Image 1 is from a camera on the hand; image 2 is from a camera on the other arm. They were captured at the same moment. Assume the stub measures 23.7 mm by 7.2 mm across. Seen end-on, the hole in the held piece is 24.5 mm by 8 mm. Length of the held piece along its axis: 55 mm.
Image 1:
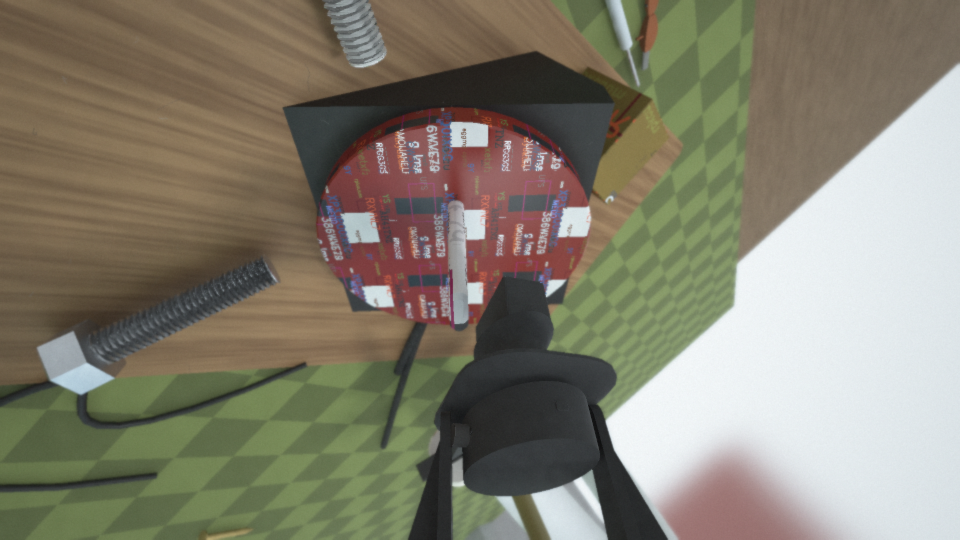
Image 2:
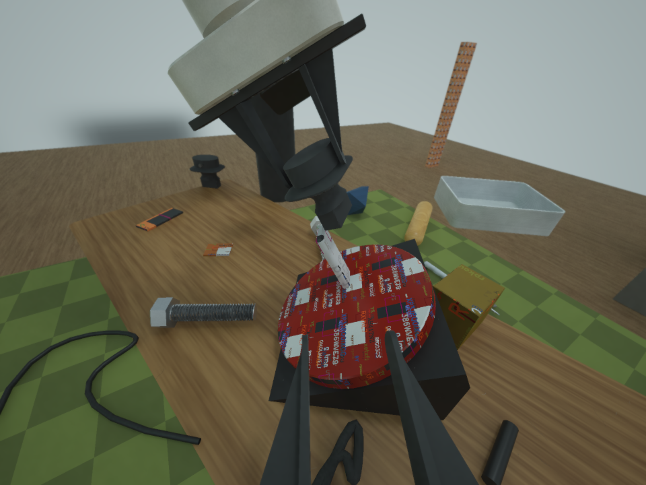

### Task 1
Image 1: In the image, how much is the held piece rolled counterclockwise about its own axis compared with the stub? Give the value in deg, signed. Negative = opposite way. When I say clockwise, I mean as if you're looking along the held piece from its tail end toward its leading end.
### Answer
-17

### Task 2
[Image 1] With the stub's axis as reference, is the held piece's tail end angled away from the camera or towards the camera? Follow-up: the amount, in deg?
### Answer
0 deg

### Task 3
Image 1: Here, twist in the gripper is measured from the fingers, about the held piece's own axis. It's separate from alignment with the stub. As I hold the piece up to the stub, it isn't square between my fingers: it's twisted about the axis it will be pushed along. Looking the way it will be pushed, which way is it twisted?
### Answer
Clockwise

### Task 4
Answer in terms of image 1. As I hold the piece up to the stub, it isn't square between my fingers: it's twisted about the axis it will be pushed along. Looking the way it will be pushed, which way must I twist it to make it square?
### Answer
Counterclockwise

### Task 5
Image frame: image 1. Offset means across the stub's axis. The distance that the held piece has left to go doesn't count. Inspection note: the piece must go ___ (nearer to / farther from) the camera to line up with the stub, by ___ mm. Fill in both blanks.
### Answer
Farther from, 6 mm
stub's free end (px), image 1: [458, 316]
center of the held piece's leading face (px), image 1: [507, 306]
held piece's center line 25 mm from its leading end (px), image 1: [515, 369]
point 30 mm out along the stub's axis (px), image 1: [461, 390]
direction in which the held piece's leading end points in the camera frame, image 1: [-0.06, -0.72, 0.69]
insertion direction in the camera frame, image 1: [-0.06, -0.72, 0.69]
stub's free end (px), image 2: [319, 232]
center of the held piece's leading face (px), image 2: [339, 217]
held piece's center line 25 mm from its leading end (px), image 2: [325, 190]
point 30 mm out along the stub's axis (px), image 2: [302, 200]
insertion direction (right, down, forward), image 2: [0.43, 0.75, 0.50]
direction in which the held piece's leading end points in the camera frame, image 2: [0.43, 0.75, 0.50]
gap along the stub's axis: 2 mm
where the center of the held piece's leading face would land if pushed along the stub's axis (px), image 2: [340, 219]
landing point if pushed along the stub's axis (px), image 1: [506, 301]

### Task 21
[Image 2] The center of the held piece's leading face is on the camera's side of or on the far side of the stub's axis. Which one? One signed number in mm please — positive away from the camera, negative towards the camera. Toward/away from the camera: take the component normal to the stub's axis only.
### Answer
2
